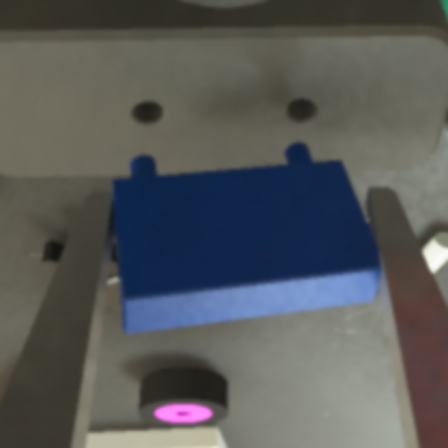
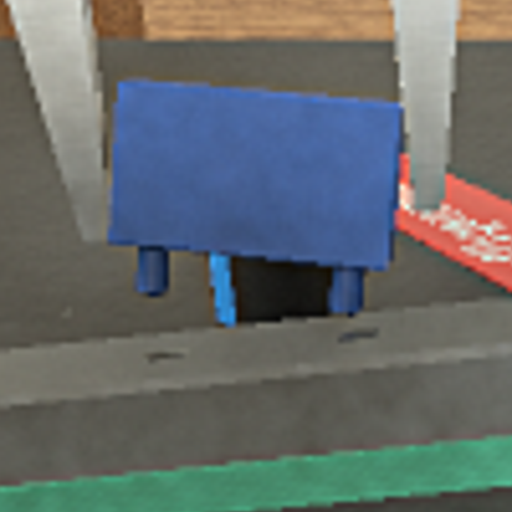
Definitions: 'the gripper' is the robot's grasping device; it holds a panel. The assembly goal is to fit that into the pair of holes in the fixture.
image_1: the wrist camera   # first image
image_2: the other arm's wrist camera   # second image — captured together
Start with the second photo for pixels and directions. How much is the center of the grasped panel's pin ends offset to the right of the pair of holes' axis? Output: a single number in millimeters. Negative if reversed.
-1.3
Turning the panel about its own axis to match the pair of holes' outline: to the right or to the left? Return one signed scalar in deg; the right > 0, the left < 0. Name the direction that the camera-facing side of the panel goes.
6
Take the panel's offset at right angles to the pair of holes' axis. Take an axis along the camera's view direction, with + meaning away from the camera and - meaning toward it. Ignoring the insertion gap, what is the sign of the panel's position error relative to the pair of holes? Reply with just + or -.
-
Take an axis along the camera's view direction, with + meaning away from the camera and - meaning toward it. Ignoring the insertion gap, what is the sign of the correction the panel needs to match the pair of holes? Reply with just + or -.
+
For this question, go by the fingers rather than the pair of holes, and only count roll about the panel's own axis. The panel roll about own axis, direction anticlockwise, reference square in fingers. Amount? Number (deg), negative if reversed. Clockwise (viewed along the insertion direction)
-6
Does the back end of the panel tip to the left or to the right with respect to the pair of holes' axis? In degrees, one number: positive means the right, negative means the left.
11
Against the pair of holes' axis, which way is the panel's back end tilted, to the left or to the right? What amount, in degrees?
Right, 11°
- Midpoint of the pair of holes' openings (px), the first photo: (225,112)
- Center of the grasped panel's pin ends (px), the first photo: (220,154)
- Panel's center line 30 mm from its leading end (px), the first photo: (253,289)
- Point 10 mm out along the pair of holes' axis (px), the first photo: (225,150)
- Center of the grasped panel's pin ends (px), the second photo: (247,303)
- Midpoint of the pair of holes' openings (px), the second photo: (261,344)
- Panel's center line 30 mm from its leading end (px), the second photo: (262,107)
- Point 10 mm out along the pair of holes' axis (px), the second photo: (253,281)
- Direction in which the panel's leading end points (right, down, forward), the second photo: [-0.08, 0.98, 0.17]
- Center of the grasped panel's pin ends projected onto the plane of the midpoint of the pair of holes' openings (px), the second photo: (253,350)
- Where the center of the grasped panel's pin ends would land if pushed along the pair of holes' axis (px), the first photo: (221,127)
